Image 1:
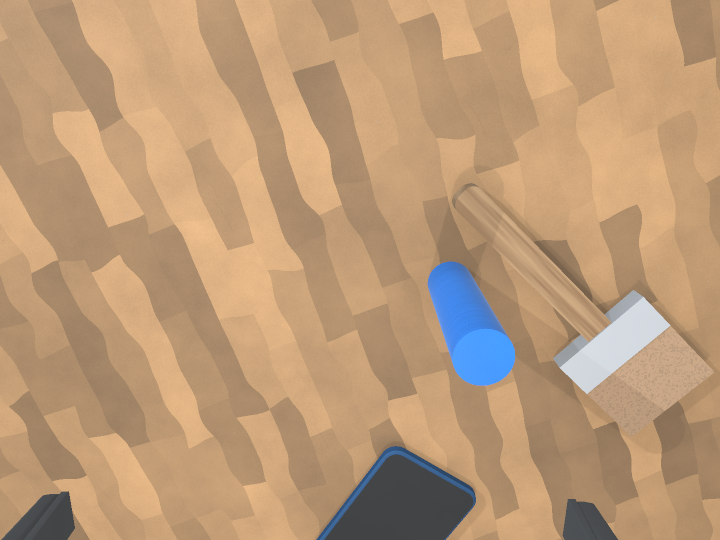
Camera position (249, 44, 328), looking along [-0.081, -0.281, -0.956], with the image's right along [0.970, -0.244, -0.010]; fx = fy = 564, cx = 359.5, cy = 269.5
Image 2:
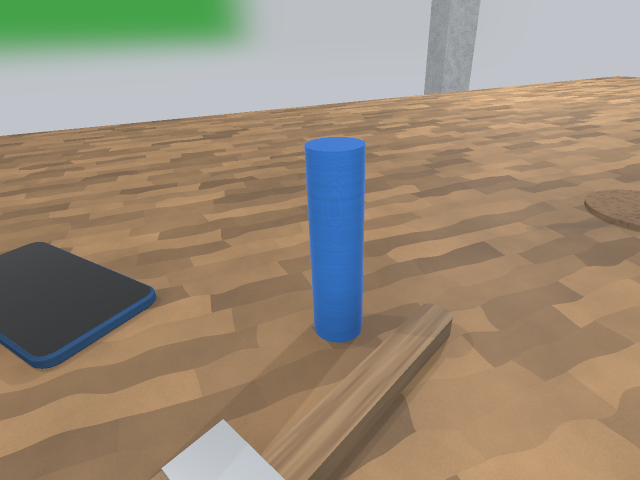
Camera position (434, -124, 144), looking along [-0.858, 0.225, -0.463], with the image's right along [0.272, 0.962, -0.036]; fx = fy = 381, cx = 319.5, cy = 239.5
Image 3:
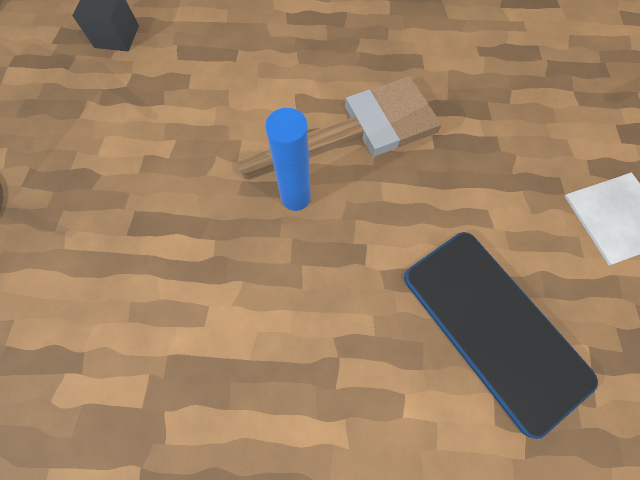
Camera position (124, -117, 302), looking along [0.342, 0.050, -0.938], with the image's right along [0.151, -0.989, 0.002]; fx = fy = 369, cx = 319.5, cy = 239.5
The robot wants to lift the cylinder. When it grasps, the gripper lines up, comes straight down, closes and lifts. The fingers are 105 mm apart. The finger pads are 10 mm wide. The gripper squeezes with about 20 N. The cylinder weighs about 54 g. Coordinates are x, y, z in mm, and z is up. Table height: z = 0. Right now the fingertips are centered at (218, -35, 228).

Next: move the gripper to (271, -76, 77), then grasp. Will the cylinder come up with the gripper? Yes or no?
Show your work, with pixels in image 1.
Open fingertips: (363, 336) and (581, 339)
Their height above the table: 77 mm
Way in: clear.
The fingers overlap it by 27 mm from their tips.
Width at the pads: 26 mm
Once gripped, the pads press on it head-on.
Weight: about 54 g
Center of mass: (464, 314), 3 mm horizontally from the middle of where it's gripped
The pads can hold that.
Answer: Yes

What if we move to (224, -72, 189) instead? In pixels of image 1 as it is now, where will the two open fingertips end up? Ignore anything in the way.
(203, 514) and (558, 520)

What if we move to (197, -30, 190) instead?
(60, 412) and (437, 418)

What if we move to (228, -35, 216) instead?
(135, 466) and (588, 473)
